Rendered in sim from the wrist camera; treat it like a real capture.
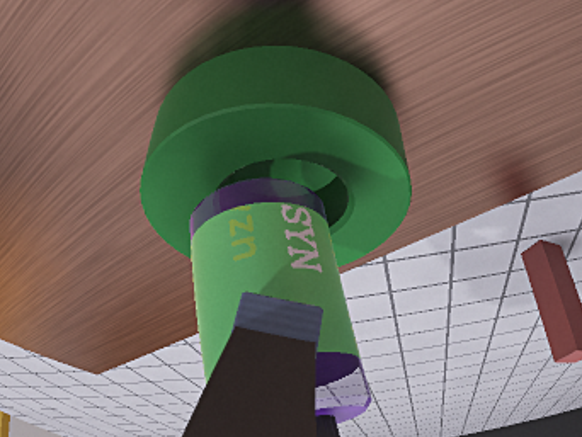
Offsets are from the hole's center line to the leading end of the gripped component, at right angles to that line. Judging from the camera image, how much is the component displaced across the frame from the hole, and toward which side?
9 mm toward the left
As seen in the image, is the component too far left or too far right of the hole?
Too far left
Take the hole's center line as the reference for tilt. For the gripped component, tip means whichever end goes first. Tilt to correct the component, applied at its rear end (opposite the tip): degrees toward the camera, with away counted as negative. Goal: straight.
4°
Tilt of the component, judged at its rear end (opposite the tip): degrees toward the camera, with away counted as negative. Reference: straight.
-4°
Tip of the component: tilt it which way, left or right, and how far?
8° to the right
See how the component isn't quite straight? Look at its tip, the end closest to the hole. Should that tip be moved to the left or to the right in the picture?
Right
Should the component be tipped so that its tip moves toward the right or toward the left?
Its tip should move toward the right.
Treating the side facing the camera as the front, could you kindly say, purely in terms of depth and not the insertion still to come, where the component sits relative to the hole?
In front of it
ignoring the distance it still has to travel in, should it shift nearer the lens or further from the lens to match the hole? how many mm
further from the lens, 15 mm
